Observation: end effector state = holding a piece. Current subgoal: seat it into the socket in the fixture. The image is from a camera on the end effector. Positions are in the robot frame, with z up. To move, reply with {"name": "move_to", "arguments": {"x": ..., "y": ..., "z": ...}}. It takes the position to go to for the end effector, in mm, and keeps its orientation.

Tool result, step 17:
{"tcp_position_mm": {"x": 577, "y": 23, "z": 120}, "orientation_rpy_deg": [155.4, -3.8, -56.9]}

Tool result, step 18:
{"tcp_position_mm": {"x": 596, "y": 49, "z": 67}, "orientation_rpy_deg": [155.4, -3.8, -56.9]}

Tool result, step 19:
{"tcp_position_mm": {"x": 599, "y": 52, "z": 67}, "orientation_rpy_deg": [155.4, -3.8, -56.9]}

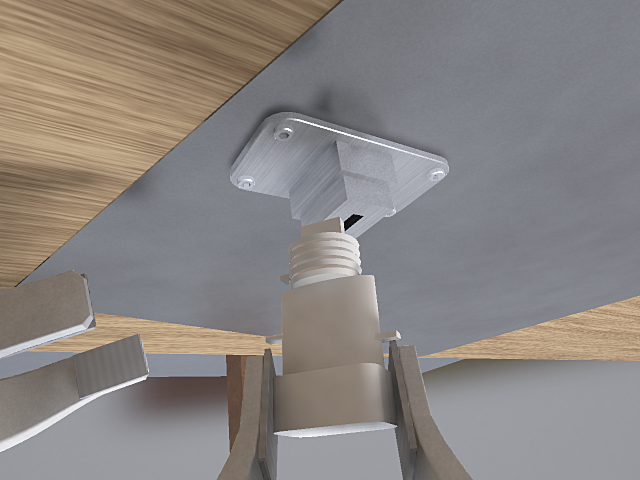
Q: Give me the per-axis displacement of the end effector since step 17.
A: {"x": 22, "y": 29, "z": -53}

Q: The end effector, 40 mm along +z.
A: {"name": "move_to", "arguments": {"x": 599, "y": 52, "z": 107}}

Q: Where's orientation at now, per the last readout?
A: [155.4, -3.8, -56.9]
